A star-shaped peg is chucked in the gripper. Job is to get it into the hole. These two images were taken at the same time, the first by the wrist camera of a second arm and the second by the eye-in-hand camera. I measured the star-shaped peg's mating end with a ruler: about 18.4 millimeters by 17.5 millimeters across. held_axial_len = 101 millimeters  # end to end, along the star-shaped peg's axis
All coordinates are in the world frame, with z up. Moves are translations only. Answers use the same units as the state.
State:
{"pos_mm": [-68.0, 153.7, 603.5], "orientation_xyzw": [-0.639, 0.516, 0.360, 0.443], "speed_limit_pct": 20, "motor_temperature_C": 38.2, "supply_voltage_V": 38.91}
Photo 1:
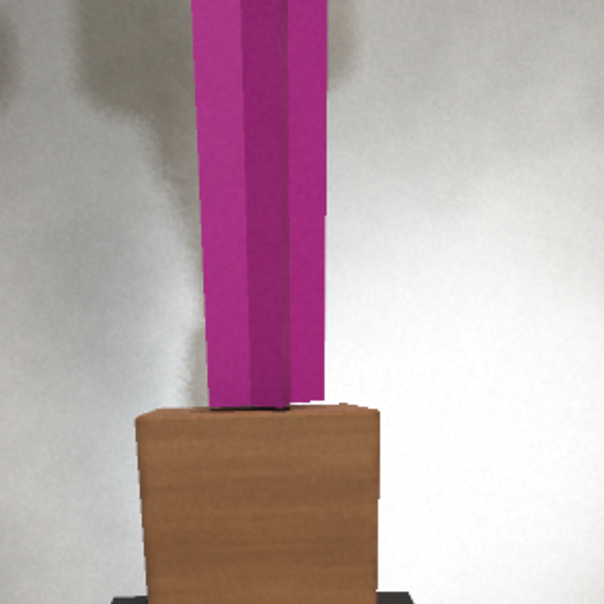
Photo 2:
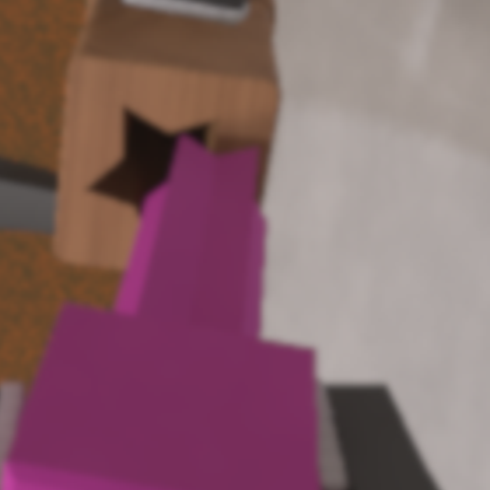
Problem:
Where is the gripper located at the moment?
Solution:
[-68.0, 153.7, 603.5]
